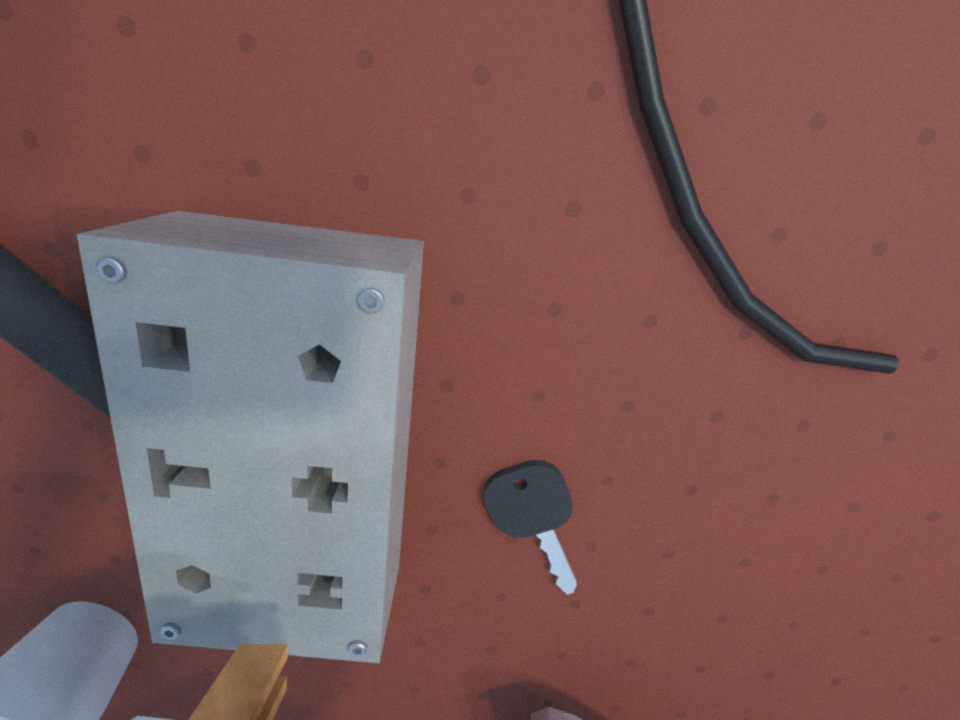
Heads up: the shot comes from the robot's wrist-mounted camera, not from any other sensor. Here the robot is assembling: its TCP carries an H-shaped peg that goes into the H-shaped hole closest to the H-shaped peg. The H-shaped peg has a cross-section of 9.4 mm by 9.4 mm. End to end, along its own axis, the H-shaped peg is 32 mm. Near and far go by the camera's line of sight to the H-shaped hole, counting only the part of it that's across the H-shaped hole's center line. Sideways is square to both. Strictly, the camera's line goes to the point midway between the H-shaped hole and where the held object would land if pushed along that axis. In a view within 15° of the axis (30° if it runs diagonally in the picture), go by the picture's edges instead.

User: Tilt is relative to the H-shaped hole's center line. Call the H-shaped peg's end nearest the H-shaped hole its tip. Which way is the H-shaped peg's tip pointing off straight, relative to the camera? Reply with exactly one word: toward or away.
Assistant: away

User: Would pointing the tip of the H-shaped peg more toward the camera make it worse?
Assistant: No

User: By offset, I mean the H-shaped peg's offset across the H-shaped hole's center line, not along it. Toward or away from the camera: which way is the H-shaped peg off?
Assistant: Away from the camera

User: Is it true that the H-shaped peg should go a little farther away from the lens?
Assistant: No

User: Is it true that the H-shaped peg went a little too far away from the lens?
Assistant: Yes

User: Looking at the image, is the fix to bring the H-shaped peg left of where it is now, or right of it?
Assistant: The fix is to bring it right.

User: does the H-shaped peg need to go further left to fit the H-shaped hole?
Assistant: no

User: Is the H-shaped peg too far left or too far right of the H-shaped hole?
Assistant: left

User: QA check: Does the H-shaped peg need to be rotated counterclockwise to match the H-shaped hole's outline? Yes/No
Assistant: No

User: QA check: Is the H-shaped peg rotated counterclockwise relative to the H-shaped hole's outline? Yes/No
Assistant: Yes
